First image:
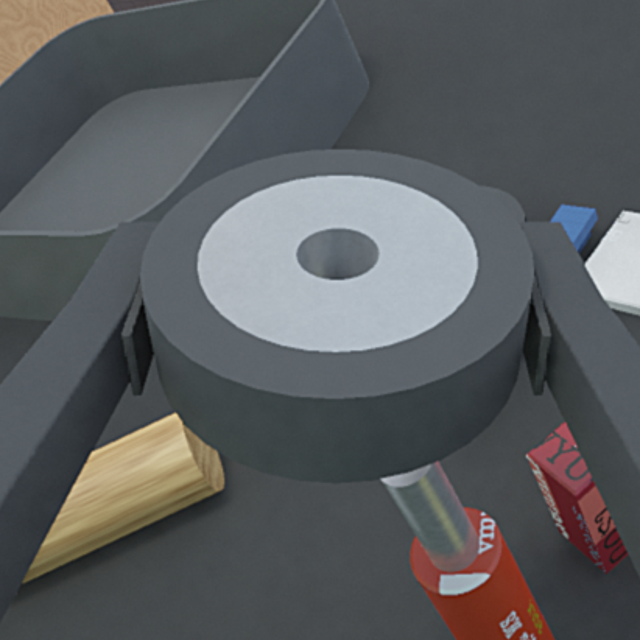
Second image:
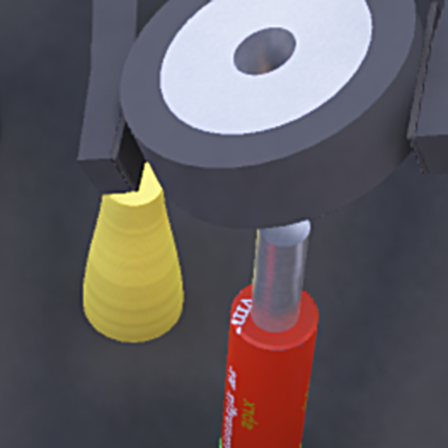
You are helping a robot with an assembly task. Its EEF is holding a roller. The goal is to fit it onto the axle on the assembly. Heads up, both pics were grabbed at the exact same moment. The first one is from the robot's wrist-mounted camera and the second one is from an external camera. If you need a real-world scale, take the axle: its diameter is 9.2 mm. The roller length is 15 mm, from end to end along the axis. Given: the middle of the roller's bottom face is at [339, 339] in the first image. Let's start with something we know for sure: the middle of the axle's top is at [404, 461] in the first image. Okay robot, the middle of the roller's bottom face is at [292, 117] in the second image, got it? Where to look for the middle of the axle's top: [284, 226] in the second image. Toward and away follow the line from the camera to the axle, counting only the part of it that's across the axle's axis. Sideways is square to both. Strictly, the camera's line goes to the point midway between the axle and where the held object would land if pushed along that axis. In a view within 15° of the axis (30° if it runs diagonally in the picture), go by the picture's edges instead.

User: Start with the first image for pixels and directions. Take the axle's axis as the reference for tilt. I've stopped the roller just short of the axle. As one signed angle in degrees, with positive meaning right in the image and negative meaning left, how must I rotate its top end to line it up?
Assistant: -20.1°

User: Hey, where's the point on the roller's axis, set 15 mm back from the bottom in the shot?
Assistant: [337, 254]

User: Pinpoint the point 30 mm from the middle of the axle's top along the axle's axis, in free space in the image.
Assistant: [331, 333]

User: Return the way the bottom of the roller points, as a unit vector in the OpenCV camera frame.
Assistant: [0.00, 0.78, 0.63]

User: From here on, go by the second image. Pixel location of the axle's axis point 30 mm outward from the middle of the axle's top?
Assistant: [296, 109]

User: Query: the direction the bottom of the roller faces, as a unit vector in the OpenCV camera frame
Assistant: [0.33, 0.54, 0.77]

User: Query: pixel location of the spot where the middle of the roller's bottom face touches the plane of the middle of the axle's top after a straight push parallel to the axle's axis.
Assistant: [281, 226]

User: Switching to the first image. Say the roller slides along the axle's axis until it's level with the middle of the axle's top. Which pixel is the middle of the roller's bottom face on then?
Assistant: [407, 459]
